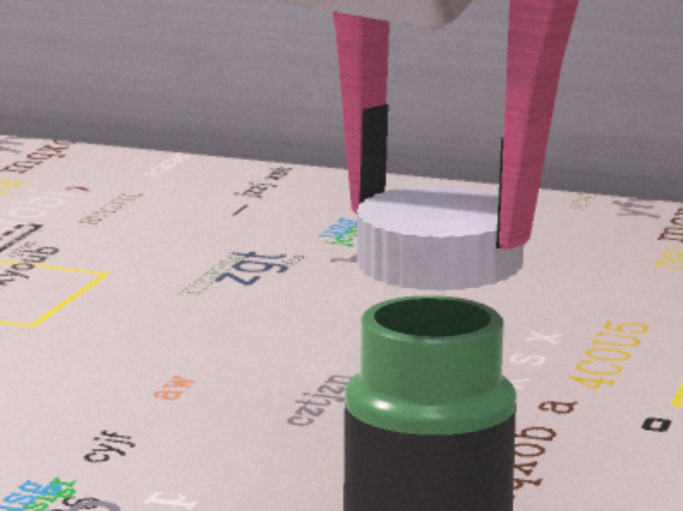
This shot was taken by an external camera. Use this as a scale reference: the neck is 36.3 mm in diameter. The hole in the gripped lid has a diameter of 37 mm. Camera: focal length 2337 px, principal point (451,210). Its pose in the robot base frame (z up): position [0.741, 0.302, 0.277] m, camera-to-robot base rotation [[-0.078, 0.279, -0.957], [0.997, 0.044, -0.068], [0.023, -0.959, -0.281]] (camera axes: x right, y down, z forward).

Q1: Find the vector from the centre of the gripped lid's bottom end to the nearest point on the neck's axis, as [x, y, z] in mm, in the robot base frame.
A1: [0.1, -1.7, 0.0]
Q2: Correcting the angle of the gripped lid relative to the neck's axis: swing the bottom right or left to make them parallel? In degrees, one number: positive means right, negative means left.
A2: -1
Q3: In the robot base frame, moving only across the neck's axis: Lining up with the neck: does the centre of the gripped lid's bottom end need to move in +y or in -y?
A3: -y
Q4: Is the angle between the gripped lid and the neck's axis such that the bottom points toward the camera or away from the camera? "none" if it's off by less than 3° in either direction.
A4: none
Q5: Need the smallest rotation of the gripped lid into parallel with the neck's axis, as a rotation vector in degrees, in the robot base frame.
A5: [-1, -2, 0]
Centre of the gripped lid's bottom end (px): (440,262)
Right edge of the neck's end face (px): (500,318)
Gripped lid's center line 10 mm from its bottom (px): (440,224)
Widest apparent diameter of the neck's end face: 136 px
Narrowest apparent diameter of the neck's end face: 44 px
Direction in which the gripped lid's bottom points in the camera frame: [0.00, 0.95, 0.31]
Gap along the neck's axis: 15 mm
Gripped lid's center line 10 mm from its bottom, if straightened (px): (441,224)
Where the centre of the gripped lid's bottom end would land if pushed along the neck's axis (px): (439,317)
